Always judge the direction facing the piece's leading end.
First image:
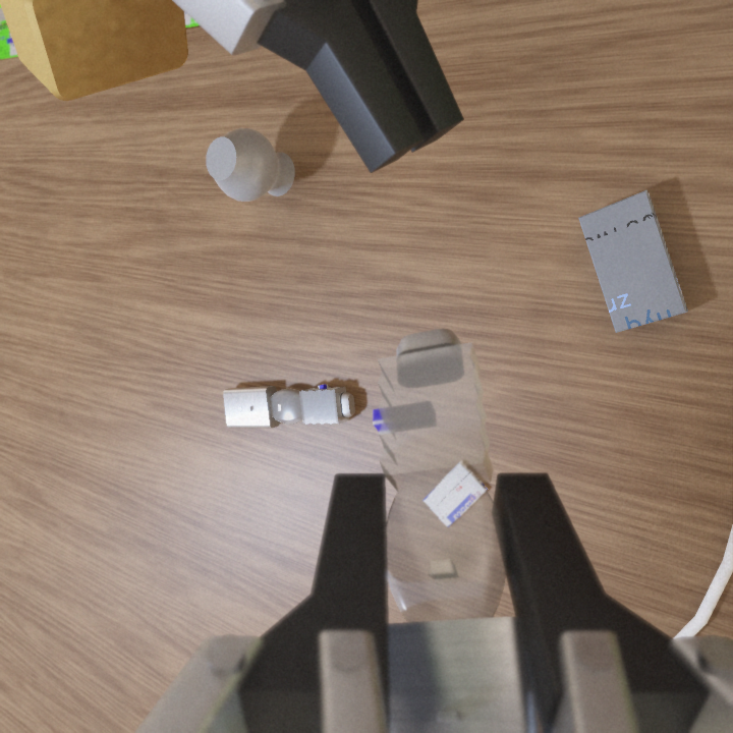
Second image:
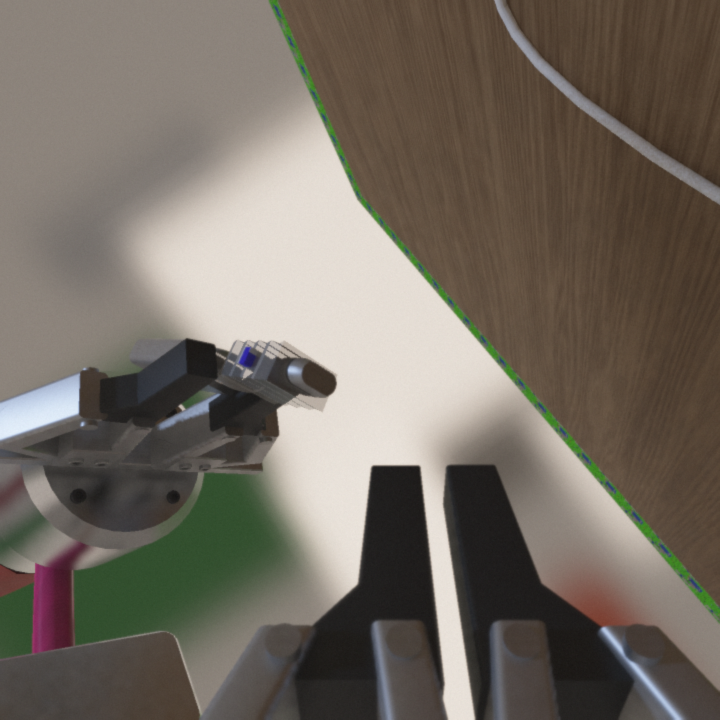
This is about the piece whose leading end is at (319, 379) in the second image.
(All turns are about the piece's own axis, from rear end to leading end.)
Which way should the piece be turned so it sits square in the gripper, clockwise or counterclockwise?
counterclockwise
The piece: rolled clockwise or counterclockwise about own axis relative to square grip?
clockwise
